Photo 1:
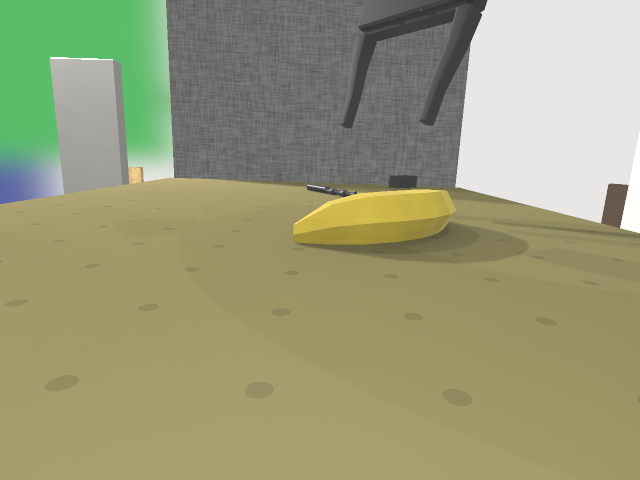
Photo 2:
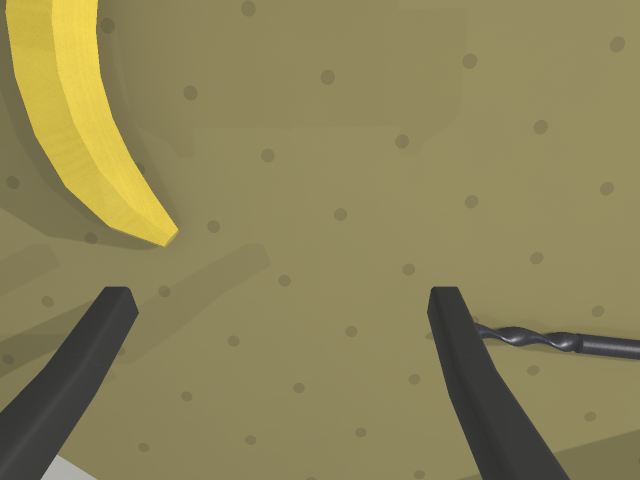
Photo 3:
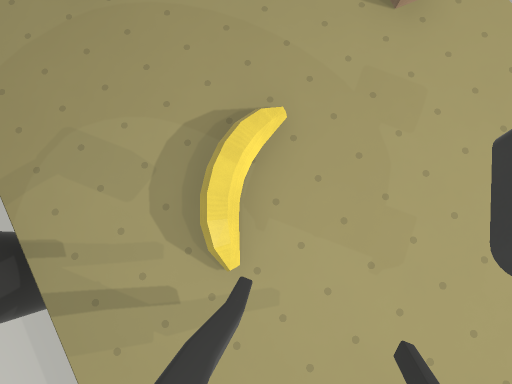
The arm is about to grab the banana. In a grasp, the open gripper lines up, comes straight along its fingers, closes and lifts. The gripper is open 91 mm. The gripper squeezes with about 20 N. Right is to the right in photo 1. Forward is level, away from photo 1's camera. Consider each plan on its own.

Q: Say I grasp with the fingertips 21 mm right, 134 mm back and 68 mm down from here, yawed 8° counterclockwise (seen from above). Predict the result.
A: It's held firmly, and lifts cleanly.

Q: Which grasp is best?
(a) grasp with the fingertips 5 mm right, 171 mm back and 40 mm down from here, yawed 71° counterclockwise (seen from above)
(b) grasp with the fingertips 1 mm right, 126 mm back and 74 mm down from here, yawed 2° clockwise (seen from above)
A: (b)

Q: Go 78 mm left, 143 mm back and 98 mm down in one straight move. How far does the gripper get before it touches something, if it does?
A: About 103 mm

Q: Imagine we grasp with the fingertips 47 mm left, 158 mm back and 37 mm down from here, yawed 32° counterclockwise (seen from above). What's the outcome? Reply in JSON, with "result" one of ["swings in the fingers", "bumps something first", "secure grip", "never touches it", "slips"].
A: {"result": "never touches it"}

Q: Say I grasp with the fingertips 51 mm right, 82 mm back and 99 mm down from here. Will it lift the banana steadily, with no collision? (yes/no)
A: no
